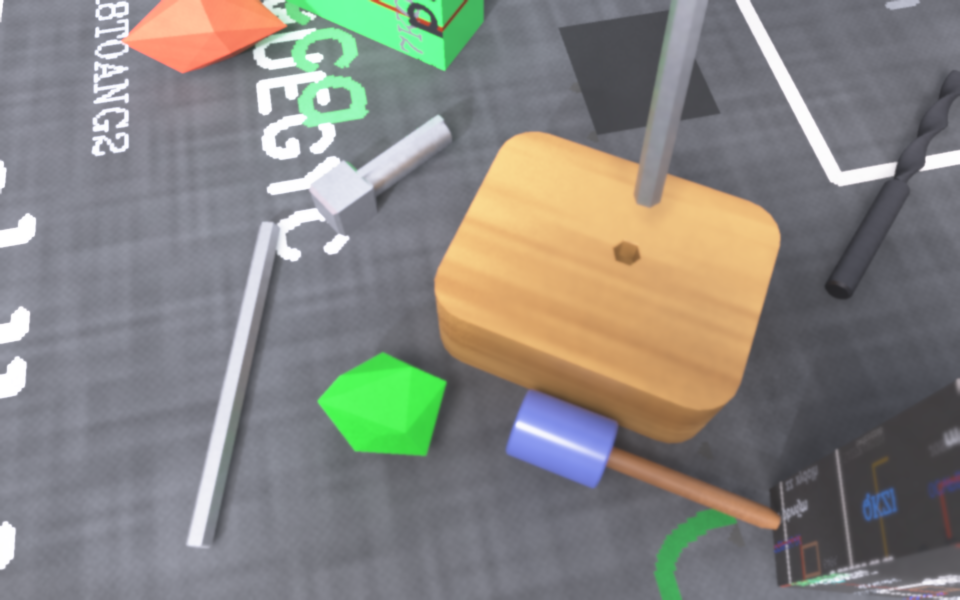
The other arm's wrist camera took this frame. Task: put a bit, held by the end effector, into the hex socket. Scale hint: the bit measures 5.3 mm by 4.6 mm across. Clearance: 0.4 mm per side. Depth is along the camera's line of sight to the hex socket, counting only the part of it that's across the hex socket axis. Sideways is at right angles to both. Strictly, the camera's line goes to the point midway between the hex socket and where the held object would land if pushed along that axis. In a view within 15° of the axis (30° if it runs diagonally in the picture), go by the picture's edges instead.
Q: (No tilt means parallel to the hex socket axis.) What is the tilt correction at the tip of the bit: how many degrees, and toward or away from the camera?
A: 14° away from the camera
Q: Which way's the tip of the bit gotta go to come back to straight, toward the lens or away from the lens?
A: Away
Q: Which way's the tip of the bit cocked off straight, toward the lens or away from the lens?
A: Toward
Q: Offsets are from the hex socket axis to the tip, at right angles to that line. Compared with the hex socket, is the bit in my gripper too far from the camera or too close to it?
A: It's too far from the camera.
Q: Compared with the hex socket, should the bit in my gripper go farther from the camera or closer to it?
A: It should go closer to the camera.
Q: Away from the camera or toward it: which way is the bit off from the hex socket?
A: away
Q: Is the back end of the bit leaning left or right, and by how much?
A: Left, 6°
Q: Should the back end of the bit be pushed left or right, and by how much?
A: Right, 6°
